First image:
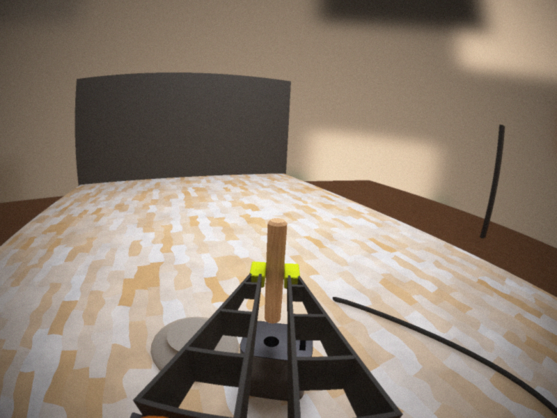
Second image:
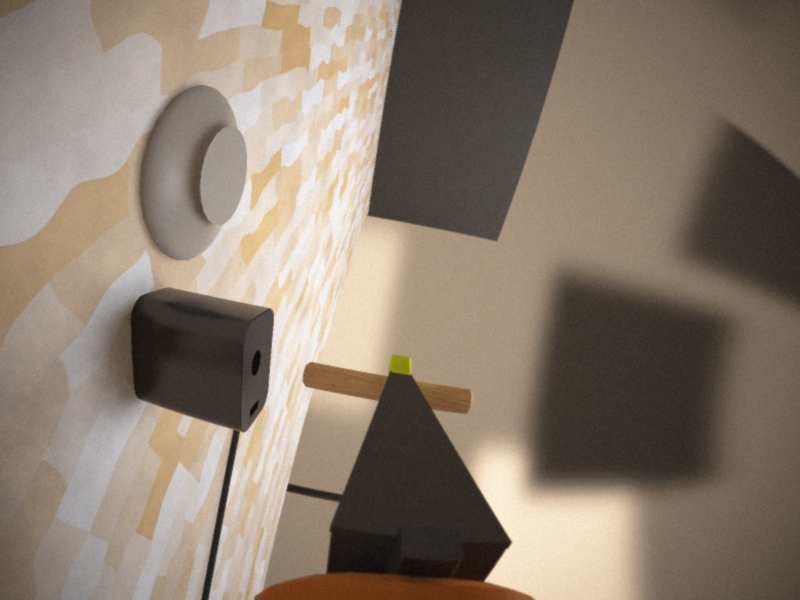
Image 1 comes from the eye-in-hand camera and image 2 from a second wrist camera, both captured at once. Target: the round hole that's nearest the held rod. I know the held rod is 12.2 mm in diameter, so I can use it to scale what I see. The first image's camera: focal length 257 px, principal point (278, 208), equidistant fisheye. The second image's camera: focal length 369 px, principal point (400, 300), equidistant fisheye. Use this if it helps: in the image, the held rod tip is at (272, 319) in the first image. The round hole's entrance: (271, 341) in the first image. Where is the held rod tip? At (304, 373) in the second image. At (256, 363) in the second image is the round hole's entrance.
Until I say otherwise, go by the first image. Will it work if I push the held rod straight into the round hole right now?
Yes. It's lined up and straight, so slide it straight in.
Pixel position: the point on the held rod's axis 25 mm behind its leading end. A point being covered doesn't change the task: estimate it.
(273, 293)
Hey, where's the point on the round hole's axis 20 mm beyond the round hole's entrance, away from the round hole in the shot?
(272, 324)
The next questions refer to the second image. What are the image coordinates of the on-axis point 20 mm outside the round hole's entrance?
(295, 371)
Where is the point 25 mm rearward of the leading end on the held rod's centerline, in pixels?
(357, 383)
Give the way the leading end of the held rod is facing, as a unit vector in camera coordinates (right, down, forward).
[-0.98, -0.18, -0.04]
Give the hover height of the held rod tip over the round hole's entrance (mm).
24.5
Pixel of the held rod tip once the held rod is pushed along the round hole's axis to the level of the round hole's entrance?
(256, 362)
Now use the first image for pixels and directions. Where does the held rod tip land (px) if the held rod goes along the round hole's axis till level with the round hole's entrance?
(271, 341)
